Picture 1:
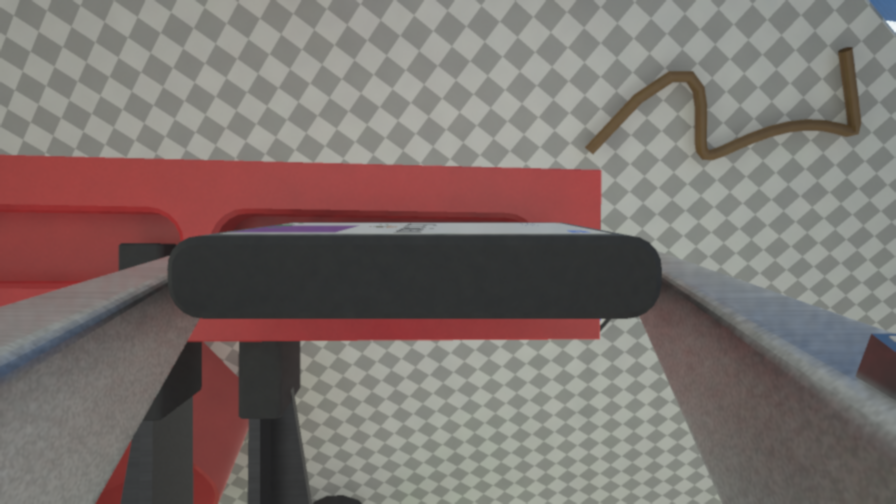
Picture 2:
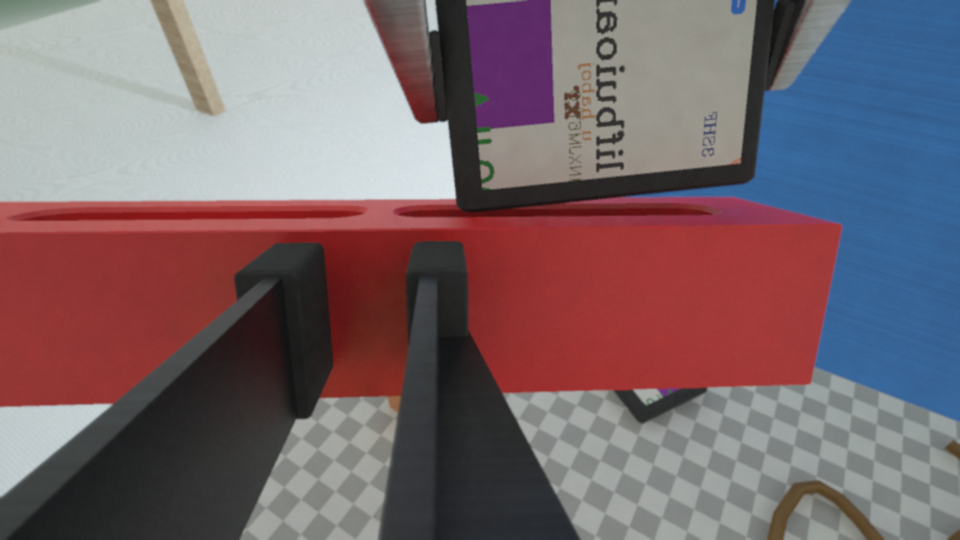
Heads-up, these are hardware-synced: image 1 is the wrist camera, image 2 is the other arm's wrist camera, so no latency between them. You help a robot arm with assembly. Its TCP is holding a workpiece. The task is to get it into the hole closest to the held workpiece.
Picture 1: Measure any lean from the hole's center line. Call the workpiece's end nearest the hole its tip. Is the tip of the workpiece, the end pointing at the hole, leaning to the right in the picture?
Yes

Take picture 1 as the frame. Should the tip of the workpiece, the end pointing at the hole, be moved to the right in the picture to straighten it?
No

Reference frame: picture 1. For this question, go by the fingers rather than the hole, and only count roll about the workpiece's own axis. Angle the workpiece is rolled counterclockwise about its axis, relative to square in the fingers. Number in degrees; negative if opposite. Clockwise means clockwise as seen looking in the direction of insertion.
0.0

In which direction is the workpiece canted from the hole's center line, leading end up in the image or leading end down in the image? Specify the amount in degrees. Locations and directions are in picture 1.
5.4 deg up

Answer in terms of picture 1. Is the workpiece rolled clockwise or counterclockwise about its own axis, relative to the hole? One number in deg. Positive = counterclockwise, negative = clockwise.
0.8

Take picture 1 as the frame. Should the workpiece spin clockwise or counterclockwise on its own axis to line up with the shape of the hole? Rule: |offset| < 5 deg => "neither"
neither
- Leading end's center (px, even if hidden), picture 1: [427, 248]
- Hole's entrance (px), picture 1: [379, 250]
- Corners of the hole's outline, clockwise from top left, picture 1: [215, 212], [534, 217], [533, 285], [214, 284]
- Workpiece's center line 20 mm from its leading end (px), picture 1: [423, 257]
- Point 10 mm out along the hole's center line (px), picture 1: [377, 250]
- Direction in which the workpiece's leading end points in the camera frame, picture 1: [0.00, -0.09, 1.00]
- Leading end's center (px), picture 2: [604, 193]
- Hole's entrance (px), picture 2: [556, 209]
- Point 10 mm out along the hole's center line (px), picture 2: [558, 164]
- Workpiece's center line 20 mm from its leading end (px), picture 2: [604, 101]
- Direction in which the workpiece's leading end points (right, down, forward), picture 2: [0.09, 0.92, 0.37]
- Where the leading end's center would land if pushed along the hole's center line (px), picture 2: [603, 208]
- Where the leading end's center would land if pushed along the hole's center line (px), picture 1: [426, 248]
